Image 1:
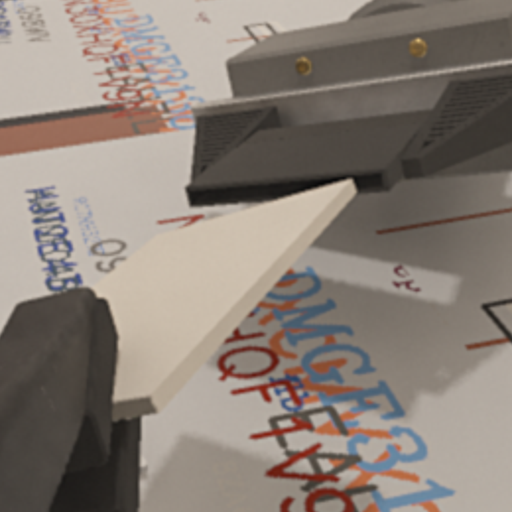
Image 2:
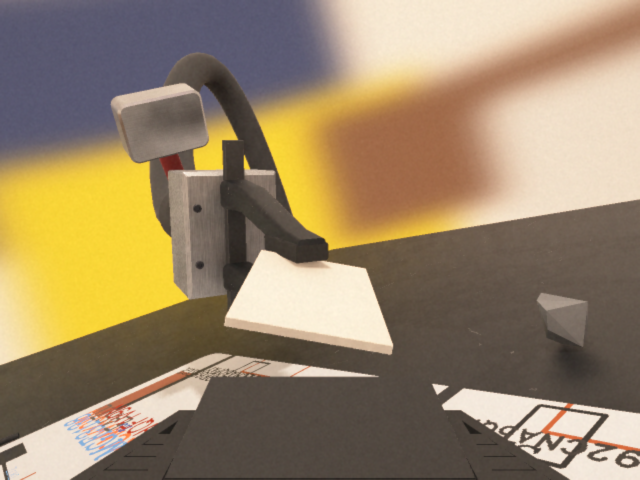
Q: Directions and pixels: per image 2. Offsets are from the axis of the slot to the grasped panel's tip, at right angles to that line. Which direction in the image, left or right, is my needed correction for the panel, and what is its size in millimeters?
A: Right, 3.2 mm

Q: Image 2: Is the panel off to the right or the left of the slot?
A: It's off to the left.

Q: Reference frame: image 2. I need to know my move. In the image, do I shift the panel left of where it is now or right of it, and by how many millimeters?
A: Right of it, 3.2 mm

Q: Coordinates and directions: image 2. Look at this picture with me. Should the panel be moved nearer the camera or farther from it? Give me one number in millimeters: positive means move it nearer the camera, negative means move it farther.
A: -2.6 mm

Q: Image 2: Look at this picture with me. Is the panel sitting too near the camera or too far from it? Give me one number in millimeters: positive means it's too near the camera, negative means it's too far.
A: +2.6 mm
